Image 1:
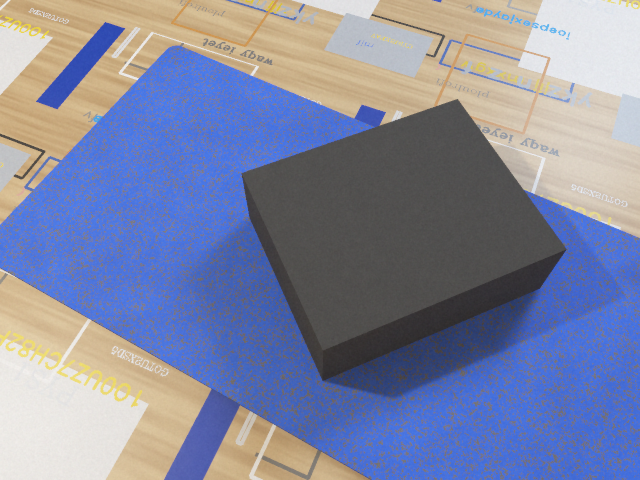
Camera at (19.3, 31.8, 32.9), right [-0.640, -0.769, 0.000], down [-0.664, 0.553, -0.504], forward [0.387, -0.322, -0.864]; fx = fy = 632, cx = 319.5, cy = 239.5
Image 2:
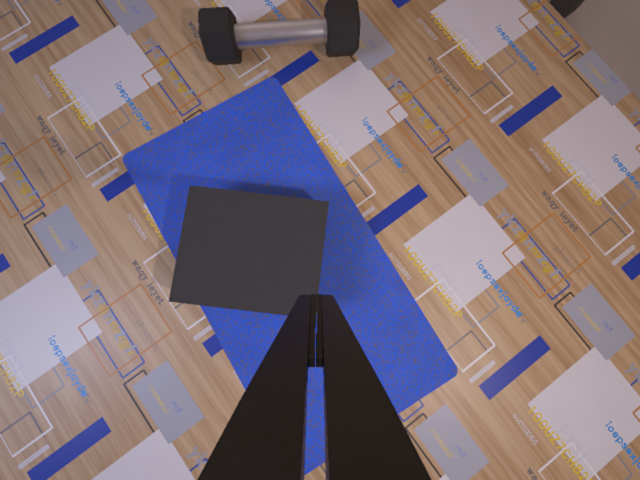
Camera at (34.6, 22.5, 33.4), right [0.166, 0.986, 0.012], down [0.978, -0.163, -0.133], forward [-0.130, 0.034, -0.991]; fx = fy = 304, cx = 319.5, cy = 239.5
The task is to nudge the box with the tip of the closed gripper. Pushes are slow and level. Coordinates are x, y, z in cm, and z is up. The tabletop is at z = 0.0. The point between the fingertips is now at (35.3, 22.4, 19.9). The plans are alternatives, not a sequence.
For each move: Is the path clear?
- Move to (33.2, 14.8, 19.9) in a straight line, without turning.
Yes
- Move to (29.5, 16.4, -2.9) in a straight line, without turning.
No
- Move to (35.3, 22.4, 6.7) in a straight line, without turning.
Yes
